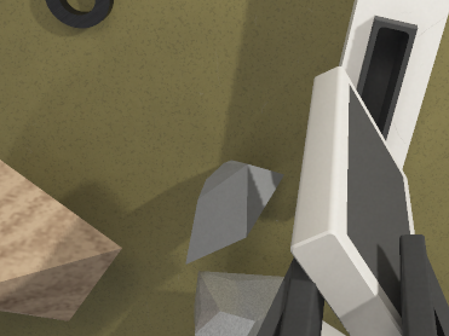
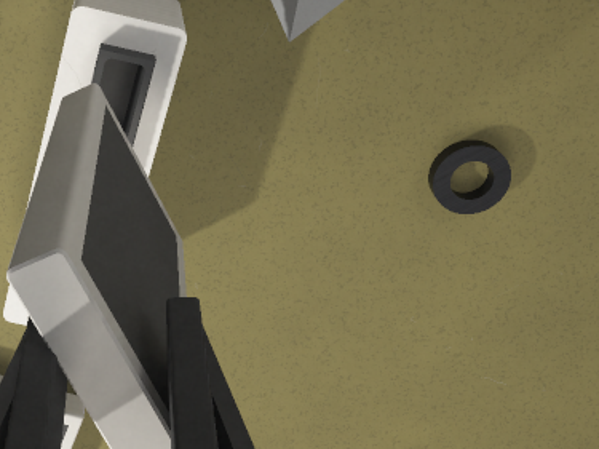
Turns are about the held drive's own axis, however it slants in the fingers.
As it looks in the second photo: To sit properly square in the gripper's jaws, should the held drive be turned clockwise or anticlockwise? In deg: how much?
Clockwise, 25.2°

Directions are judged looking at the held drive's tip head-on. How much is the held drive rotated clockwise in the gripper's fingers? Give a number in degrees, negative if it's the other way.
+25.2

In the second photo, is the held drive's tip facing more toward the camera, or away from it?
Away

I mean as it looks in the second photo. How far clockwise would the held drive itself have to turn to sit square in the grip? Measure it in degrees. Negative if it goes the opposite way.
+25.2

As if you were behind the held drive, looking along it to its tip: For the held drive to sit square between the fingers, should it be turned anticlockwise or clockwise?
Clockwise
